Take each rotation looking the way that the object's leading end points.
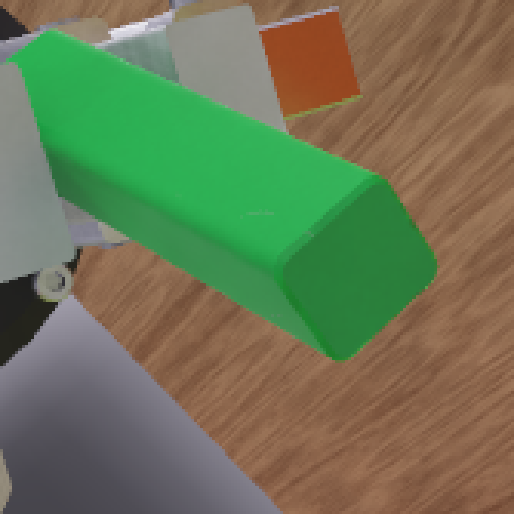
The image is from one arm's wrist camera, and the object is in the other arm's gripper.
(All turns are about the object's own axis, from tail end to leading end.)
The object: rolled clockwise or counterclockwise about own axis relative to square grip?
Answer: Clockwise
